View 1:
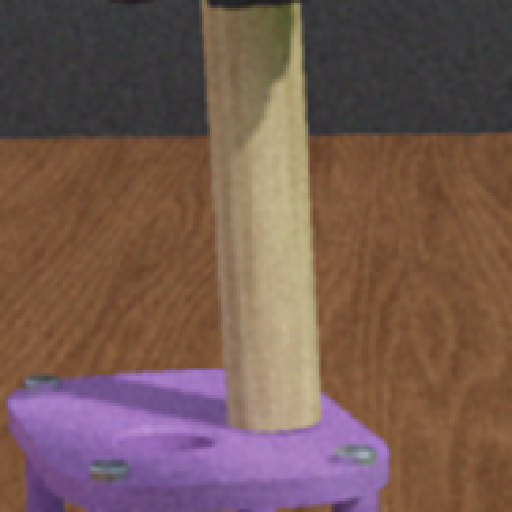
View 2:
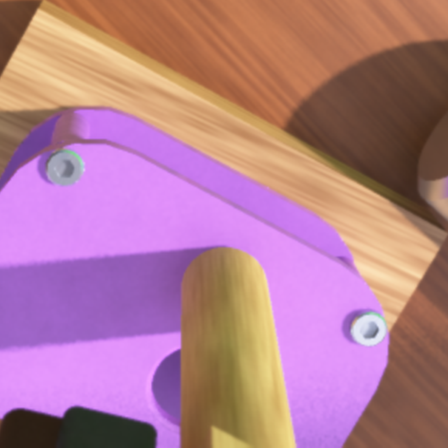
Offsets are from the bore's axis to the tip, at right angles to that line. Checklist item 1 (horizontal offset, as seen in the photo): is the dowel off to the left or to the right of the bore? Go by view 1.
Right
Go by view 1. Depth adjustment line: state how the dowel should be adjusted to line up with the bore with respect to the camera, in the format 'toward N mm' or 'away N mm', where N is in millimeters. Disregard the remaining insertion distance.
toward 7 mm
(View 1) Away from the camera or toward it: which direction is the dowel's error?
Away from the camera.
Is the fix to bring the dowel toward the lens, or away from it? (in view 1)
Toward the lens, 7 mm.
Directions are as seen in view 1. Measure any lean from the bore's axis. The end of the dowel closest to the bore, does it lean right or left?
It leans right.
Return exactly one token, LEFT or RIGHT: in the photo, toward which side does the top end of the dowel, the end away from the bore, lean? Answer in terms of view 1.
LEFT
